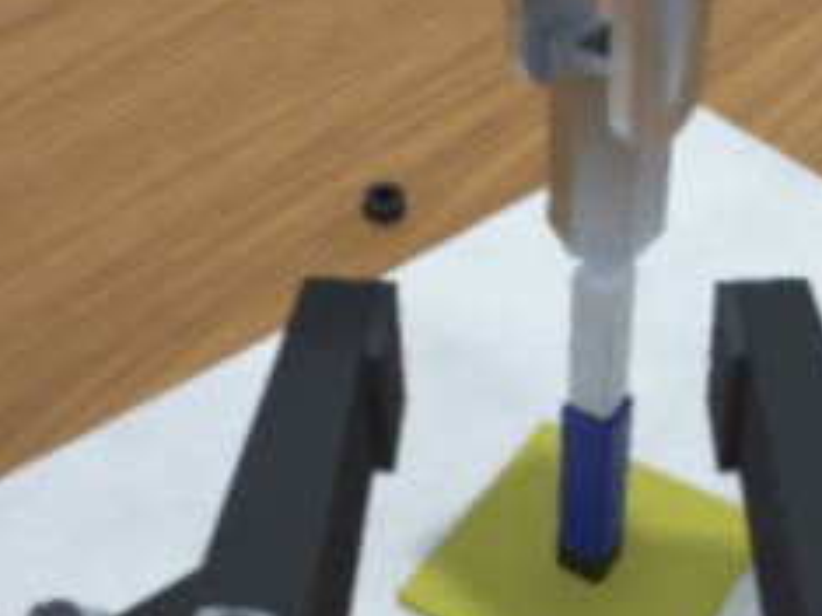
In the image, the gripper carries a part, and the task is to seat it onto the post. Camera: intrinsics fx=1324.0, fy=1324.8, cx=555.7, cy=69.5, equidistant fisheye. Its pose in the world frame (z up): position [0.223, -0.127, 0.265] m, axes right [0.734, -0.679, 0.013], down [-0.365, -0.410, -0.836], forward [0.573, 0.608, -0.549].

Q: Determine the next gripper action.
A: Roll the part 5° counterclockwise, as seen from its upper end. Then guide it straight on.
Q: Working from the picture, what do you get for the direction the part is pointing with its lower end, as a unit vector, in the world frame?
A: [0.00, 0.00, -1.00]
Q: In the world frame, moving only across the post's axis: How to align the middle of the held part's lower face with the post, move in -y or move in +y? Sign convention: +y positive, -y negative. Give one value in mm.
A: 0.0
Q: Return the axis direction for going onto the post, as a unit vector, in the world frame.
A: [0.00, 0.00, -1.00]
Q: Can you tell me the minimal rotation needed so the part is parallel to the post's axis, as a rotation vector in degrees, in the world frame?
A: [0, 0, 0]
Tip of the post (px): x=604, y=263
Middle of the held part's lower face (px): x=605, y=227
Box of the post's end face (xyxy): [575, 245, 632, 283]
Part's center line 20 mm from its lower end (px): x=610, y=139
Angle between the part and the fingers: 0°
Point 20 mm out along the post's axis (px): x=608, y=179
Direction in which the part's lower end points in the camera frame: [-0.02, 0.84, 0.55]
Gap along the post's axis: 8.9 mm
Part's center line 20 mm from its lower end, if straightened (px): x=609, y=139
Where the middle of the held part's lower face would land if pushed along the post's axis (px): x=604, y=264
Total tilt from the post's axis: 0°
